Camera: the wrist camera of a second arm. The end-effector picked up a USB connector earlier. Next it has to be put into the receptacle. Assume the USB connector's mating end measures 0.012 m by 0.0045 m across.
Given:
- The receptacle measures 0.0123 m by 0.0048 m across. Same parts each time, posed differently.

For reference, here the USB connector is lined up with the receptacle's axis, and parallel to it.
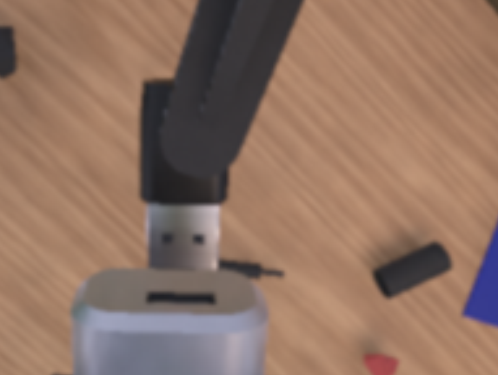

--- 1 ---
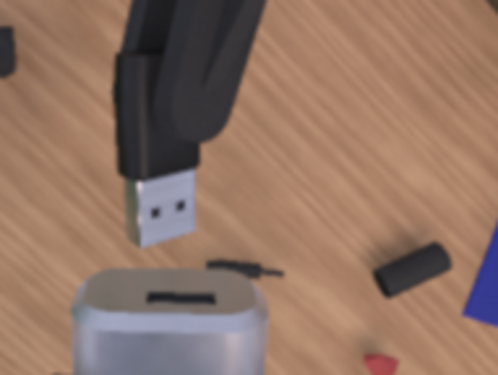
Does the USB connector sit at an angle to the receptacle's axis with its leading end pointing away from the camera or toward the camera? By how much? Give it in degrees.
3° away

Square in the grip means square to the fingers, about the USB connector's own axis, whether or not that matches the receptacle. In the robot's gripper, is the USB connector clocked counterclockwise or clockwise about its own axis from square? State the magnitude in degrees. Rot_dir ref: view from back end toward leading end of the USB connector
0°

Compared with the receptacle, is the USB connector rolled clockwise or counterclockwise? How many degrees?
38° counterclockwise

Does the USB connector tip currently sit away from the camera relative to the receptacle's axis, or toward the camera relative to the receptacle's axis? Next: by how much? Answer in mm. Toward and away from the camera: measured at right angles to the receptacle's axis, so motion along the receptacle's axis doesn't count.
1.5 mm away

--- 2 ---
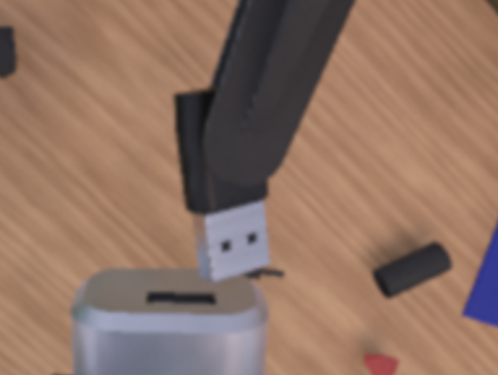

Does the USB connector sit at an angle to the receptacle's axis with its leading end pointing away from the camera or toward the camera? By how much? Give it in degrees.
4° toward

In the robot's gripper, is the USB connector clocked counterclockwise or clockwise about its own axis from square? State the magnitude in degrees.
30° counterclockwise

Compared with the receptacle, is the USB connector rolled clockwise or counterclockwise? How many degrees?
29° counterclockwise

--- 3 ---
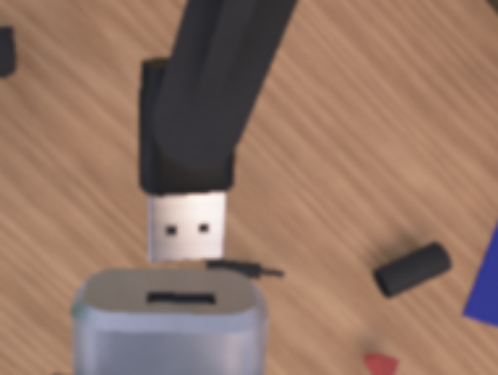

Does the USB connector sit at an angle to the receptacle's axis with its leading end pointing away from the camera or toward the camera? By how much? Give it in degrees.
6° away

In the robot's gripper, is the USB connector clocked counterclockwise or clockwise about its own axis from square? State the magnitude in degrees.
17° counterclockwise

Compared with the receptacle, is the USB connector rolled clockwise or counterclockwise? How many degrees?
10° counterclockwise

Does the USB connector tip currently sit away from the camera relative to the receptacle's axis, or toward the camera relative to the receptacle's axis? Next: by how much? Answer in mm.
5.0 mm toward

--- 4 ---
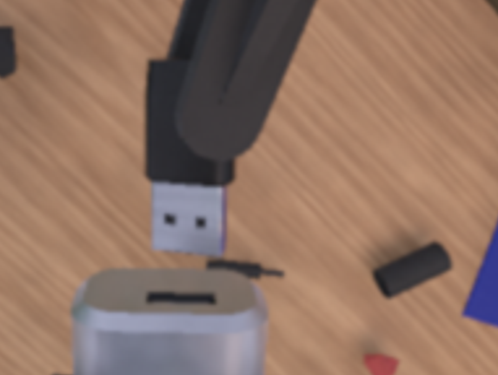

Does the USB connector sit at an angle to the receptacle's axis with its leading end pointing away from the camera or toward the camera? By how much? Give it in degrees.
3° toward

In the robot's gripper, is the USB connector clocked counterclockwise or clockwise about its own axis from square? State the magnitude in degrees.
30° clockwise

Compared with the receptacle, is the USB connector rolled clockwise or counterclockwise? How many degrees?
18° clockwise

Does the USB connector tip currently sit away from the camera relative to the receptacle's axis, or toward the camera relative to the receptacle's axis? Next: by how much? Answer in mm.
1.6 mm toward

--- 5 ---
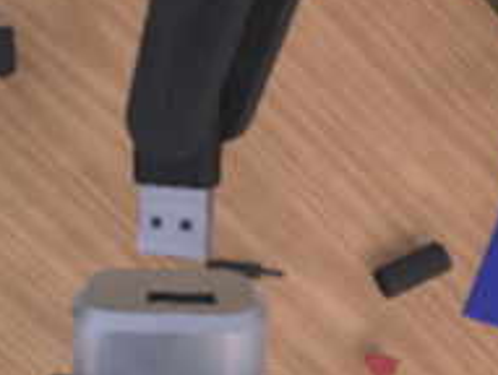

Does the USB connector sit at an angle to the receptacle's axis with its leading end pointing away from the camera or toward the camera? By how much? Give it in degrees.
7° toward

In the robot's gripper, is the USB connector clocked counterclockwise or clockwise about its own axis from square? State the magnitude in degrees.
15° counterclockwise

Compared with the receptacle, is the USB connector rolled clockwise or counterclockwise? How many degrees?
21° clockwise

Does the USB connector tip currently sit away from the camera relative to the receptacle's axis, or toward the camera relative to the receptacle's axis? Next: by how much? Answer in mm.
1.1 mm toward
